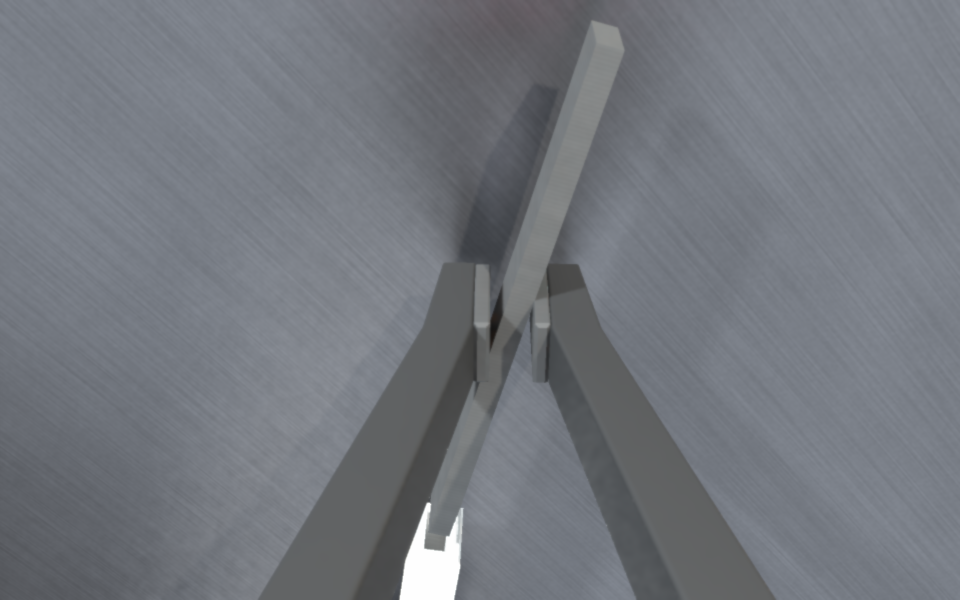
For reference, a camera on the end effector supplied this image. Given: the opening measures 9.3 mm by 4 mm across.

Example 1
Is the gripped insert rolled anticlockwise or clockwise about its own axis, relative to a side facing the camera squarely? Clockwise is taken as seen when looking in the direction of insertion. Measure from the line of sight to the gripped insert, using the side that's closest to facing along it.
Anticlockwise
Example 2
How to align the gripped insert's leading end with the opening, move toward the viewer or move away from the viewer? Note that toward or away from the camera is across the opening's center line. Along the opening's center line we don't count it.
Away
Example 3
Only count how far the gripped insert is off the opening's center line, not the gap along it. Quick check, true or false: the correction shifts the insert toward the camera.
False
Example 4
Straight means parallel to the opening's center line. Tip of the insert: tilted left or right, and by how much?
Left by 7.2°
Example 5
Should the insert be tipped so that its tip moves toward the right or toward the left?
Its tip should move toward the right.
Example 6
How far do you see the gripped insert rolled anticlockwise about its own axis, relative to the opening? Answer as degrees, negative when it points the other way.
+0.9
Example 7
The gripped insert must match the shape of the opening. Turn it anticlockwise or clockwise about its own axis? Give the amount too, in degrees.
0.9° clockwise
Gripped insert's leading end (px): (440, 515)
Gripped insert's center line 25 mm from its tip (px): (481, 398)
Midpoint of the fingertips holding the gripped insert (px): (510, 292)
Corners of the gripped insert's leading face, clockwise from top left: (431, 495), (451, 499), (449, 537), (428, 532)
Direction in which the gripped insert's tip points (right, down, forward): [-0.27, 0.82, 0.51]
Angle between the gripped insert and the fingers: 89.9°
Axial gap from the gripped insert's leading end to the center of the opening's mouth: 4 mm
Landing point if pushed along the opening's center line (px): (436, 534)
